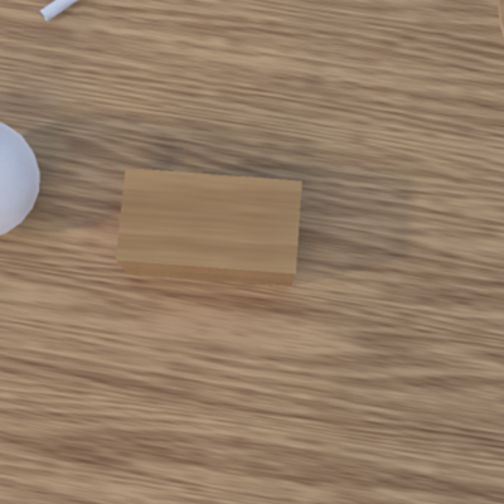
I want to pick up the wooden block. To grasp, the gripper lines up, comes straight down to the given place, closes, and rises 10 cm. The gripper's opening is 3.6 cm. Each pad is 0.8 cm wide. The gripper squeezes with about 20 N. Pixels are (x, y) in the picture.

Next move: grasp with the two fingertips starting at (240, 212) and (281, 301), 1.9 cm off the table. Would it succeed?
No.
